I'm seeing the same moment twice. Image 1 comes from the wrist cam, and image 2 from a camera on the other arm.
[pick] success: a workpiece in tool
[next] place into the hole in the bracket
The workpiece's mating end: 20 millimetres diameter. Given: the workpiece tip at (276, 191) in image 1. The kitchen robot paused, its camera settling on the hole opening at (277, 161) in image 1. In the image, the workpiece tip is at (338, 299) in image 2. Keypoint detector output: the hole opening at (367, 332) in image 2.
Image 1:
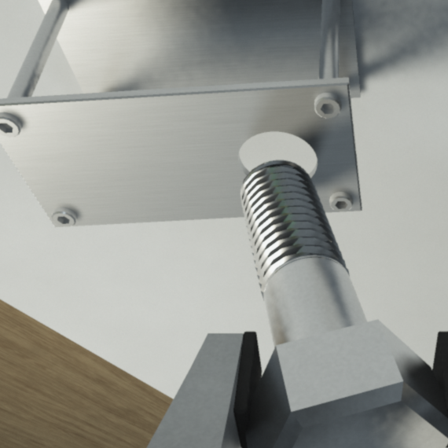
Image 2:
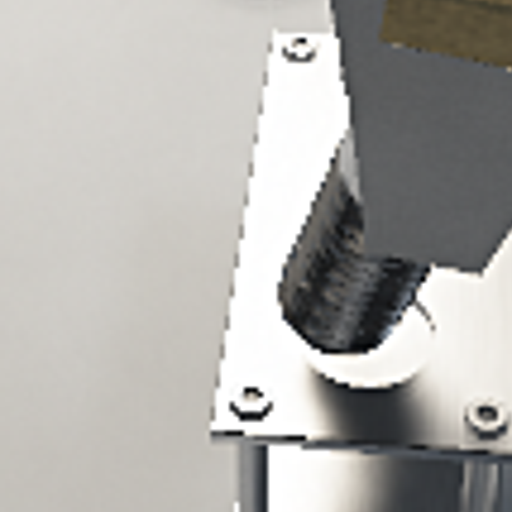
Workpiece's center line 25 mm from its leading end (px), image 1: (293, 245)
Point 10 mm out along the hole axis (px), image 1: (275, 189)
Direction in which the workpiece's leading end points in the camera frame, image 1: [-0.26, -0.59, 0.76]
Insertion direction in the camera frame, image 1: [-0.02, -0.80, 0.61]
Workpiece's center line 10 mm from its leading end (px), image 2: (353, 271)
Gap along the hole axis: 6.4 mm
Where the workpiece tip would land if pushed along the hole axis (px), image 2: (337, 327)
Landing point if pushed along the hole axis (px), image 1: (278, 174)
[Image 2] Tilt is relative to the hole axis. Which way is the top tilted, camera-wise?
Toward the camera.
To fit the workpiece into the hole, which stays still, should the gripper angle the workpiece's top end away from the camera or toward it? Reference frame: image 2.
Angle the top end 16.0 degrees away from the camera.
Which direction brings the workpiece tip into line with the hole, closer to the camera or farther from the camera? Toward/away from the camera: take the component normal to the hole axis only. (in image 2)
Closer
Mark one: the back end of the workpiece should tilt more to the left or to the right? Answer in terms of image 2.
left
